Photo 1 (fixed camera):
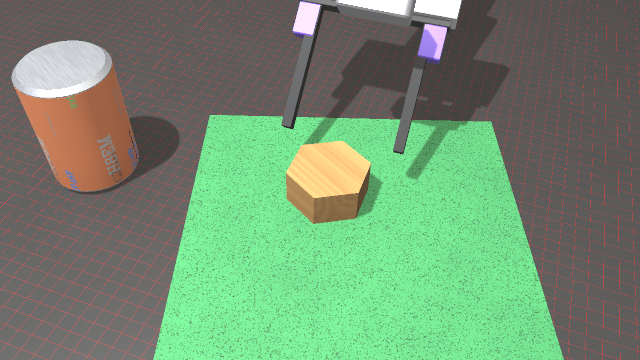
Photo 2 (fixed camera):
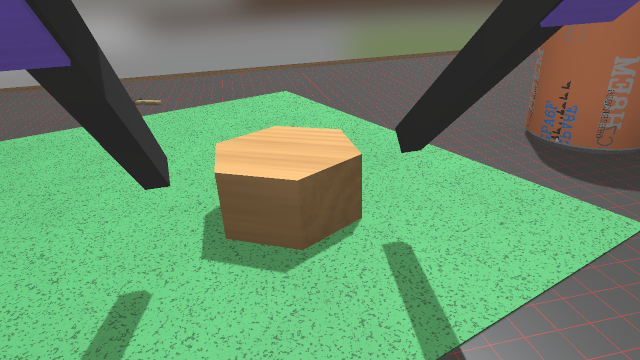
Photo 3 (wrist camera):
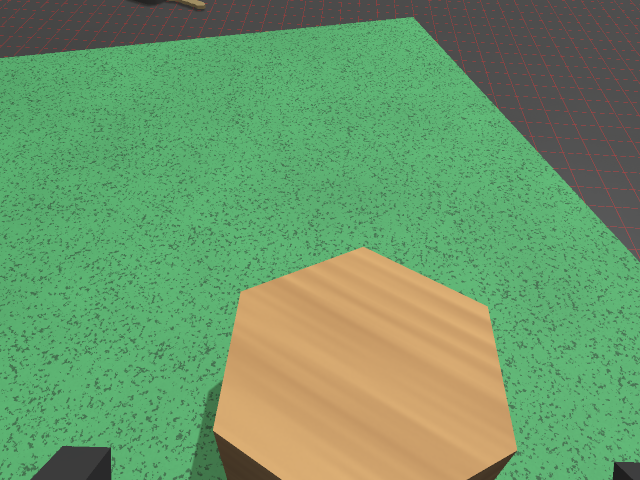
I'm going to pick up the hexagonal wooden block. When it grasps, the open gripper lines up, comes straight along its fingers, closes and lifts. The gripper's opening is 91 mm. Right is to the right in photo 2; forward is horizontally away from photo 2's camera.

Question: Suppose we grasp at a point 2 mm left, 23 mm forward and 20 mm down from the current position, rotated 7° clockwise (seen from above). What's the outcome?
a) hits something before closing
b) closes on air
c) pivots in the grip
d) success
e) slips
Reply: d
